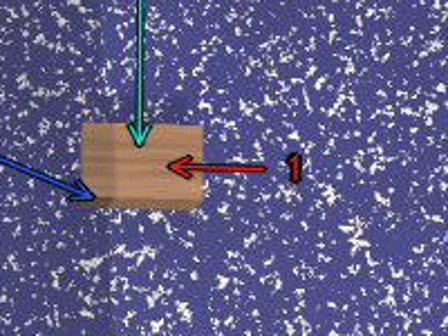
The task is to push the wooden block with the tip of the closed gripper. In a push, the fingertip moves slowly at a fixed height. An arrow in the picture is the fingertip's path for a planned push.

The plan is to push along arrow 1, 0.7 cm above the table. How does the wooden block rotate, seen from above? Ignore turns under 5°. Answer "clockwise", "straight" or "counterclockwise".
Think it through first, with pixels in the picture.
The push goes from (263, 169) to (171, 166).
In the picture, it goes mostly left.
The center of mass is at (139, 167).
The push's line passes through the center of mass.
Pushing left, through the center of mass, slides it with almost no turn.
Answer: straight
